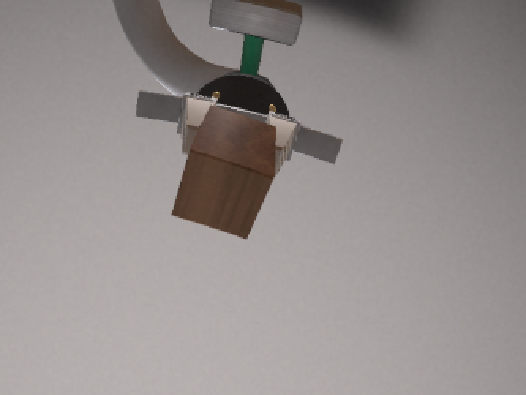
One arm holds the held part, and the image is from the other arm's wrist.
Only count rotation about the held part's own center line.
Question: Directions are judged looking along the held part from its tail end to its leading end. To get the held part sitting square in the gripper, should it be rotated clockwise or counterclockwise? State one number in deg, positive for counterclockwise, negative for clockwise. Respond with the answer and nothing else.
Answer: -5.5
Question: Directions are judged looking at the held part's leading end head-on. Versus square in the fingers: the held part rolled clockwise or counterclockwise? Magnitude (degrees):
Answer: 5.5 degrees clockwise
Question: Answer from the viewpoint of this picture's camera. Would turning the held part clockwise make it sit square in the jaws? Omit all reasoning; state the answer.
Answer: No
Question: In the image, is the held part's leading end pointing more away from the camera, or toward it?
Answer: Toward
